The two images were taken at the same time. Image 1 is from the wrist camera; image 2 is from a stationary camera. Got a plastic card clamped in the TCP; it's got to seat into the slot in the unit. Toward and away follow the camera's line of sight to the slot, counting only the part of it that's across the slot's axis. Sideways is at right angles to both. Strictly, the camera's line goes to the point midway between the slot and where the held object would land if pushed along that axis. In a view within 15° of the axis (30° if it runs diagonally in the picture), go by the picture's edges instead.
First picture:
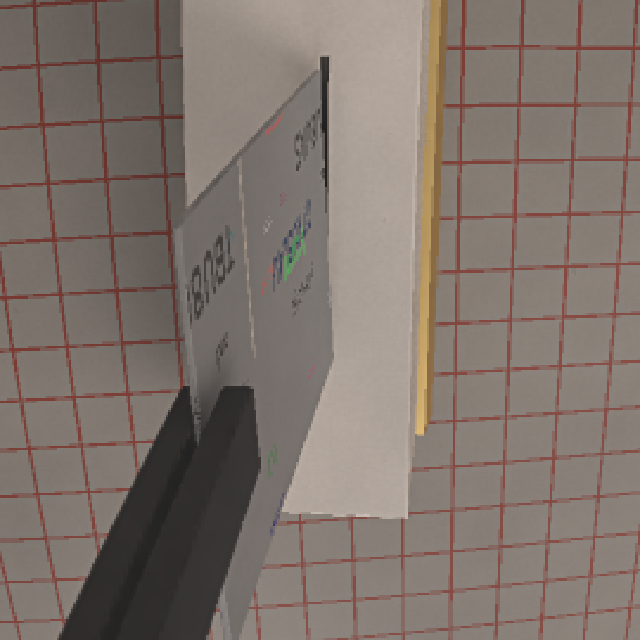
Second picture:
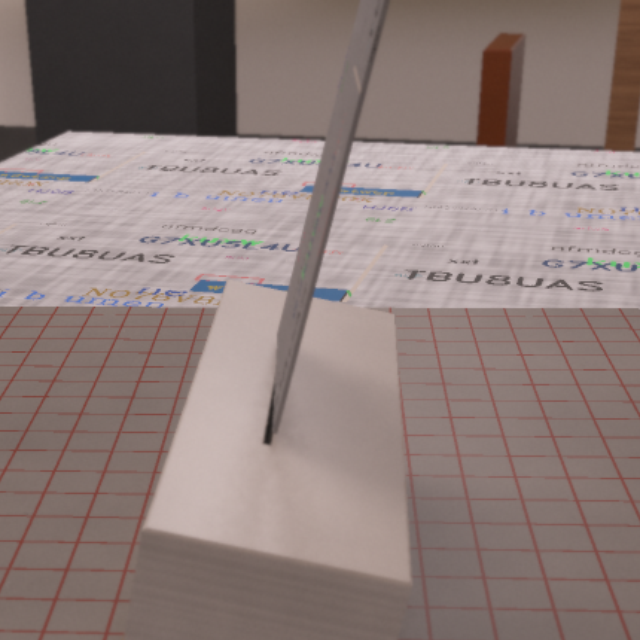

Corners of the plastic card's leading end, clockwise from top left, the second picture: [276, 335], [280, 336], [277, 431], [272, 430]
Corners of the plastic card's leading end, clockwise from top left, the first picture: [315, 77], [321, 77], [333, 350], [329, 350]
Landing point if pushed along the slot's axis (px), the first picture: [325, 217]
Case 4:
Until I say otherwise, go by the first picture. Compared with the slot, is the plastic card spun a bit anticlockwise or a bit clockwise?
anticlockwise
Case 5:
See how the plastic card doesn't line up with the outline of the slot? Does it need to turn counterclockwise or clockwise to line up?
clockwise
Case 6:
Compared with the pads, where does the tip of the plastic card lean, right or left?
Right
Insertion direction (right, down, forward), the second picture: [-0.18, 0.86, 0.47]
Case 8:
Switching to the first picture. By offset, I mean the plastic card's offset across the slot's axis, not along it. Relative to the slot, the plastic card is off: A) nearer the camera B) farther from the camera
B
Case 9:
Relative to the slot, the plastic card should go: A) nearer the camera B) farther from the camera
A
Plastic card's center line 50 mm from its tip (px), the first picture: [267, 331]
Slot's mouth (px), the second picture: [276, 389]
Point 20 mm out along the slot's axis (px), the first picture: [308, 243]
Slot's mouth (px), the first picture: [323, 207]
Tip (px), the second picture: [277, 379]
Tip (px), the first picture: [324, 219]
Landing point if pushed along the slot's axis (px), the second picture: [275, 385]
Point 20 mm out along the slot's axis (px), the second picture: [297, 292]
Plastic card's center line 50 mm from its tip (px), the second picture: [341, 125]
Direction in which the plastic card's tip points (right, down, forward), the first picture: [0.03, -0.42, 0.91]
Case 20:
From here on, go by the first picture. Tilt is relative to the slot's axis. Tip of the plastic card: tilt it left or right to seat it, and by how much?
Left by 2°
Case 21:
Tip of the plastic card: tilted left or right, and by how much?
Right by 2°
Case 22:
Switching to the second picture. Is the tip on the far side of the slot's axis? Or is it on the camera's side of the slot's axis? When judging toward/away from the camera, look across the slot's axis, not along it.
Far side
